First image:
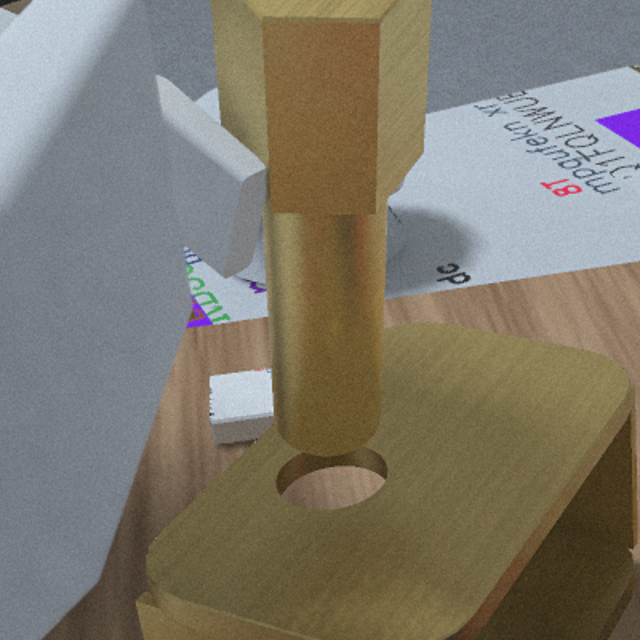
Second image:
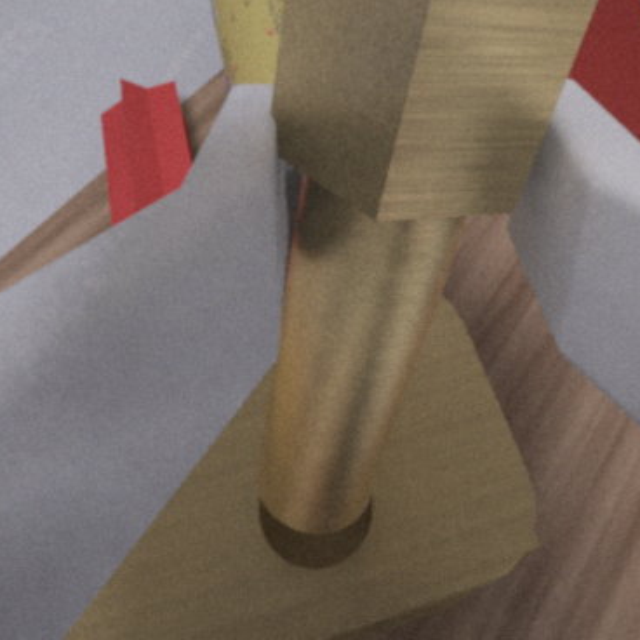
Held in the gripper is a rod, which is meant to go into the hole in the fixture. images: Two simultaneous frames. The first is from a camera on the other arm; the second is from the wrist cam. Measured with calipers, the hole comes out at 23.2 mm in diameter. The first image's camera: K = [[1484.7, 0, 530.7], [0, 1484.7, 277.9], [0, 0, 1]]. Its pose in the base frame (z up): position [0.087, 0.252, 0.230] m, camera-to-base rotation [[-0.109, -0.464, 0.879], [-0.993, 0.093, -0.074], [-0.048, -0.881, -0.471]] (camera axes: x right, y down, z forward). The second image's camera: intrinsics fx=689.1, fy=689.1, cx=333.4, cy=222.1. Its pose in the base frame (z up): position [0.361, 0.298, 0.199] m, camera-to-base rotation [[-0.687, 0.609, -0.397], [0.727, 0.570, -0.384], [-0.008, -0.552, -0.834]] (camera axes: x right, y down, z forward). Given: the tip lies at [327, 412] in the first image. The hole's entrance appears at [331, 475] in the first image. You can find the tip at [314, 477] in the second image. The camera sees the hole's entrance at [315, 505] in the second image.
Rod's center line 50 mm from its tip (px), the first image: [325, 241]
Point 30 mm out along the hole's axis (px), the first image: [315, 351]
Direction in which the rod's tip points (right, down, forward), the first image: [-0.09, 0.67, 0.74]
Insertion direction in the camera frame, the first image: [0.05, 0.88, 0.47]
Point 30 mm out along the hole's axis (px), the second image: [310, 467]
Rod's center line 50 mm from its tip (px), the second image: [365, 276]
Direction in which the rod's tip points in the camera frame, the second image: [-0.16, 0.78, 0.60]
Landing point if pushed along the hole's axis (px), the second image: [316, 496]
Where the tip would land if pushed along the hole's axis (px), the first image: [336, 479]

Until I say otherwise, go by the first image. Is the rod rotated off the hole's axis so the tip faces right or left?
Left

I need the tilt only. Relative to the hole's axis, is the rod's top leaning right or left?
Right

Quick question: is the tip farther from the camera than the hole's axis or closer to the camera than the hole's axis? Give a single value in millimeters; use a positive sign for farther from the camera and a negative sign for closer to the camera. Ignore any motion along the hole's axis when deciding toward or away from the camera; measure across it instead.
-1.5

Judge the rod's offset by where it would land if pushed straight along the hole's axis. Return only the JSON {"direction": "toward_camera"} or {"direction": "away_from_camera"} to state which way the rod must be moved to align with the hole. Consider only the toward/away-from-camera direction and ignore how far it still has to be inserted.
{"direction": "away_from_camera"}

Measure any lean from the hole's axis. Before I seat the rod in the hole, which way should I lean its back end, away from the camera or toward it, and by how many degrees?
Away from the camera, by 21 degrees.

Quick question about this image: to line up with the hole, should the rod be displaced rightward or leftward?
It should be displaced leftward.

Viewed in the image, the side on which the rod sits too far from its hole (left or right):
Right
